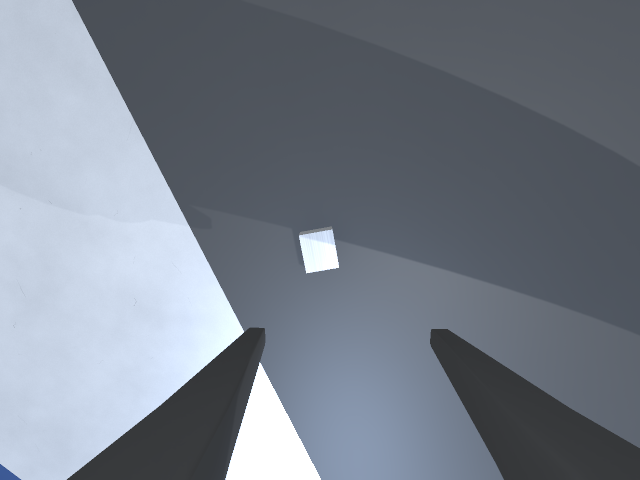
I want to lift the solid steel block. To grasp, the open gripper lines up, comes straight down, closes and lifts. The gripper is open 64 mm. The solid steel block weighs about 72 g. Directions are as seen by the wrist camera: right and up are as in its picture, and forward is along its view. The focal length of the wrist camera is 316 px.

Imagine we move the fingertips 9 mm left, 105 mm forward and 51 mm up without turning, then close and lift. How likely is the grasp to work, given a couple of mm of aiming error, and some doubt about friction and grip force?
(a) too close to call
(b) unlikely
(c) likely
b
